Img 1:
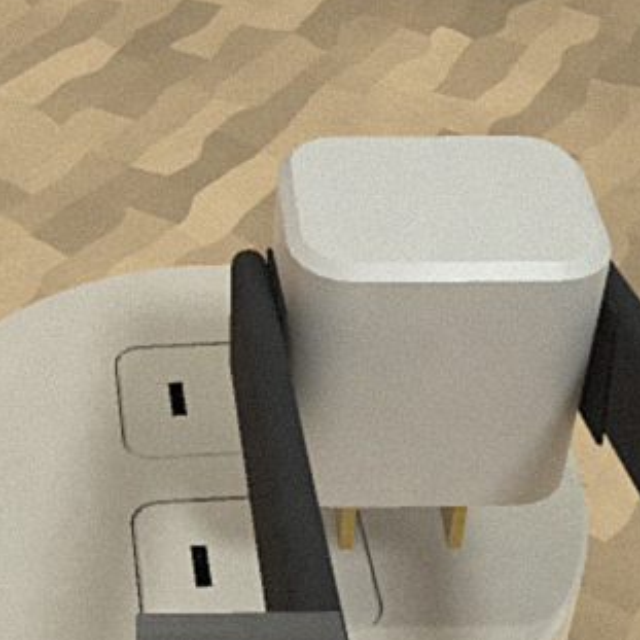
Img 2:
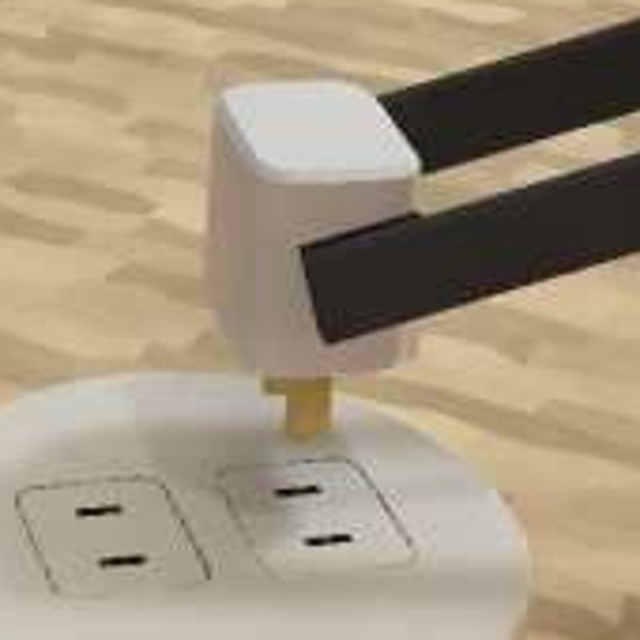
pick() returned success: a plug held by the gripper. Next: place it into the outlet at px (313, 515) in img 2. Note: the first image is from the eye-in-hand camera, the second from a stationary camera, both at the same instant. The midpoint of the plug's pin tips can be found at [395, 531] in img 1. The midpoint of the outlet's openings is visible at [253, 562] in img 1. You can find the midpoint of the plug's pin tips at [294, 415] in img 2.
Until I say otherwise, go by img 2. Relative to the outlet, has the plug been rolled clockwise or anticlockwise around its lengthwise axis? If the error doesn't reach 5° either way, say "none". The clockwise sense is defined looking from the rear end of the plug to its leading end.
none
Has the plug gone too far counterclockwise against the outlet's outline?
No
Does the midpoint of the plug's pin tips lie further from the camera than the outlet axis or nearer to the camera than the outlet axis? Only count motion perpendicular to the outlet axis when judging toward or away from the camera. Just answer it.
further
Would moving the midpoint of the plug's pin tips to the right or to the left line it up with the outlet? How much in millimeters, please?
right, 3.8 mm
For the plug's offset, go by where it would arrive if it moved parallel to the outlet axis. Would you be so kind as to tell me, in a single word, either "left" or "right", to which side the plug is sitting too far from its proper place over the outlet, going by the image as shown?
left
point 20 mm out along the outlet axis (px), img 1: [261, 441]
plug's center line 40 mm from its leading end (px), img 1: [432, 259]
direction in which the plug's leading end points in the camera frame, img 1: [-0.01, 0.78, 0.62]
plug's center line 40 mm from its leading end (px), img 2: [311, 173]
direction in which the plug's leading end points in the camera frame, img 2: [-0.01, 0.94, 0.34]
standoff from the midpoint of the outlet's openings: 6.6 mm
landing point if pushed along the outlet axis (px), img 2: [291, 453]
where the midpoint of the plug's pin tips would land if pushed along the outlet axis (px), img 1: [390, 569]
